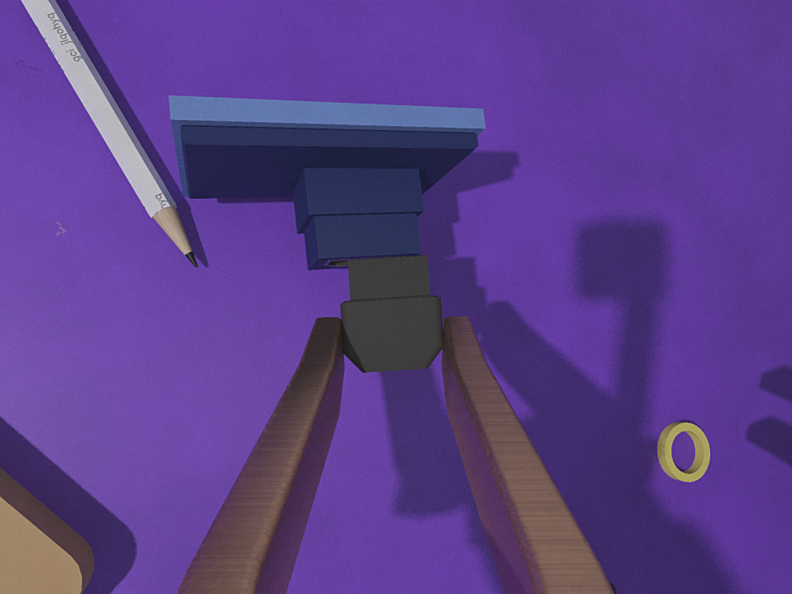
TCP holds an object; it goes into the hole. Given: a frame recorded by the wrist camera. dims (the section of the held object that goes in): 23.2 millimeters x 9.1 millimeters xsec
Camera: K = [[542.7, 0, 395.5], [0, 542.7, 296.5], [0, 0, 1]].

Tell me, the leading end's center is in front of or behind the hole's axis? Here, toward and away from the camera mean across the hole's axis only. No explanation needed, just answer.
in front

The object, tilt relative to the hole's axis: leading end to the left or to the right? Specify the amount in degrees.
right, 3°

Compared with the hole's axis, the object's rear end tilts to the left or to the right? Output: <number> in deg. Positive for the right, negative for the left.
-3

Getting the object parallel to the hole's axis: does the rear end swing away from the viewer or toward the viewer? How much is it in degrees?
away, 1°

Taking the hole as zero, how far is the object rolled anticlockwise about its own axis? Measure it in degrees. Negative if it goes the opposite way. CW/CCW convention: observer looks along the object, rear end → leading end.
+18

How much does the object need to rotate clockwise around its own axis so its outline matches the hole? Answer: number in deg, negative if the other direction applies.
+18

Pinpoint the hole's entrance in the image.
x=363, y=261

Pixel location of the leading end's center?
x=387, y=260

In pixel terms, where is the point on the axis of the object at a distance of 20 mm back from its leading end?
x=392, y=326

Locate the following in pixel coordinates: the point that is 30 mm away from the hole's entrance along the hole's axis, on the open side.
x=373, y=353

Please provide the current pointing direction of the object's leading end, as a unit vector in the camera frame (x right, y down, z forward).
[-0.07, -0.99, 0.13]

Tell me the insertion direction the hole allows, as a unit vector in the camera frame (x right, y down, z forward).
[-0.12, -0.99, 0.10]

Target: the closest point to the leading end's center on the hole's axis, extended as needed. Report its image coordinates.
x=364, y=271

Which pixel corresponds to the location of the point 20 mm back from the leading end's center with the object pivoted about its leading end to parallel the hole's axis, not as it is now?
x=395, y=326

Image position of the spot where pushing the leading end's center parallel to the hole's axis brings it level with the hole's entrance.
x=386, y=250

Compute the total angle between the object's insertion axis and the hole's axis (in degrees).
3°
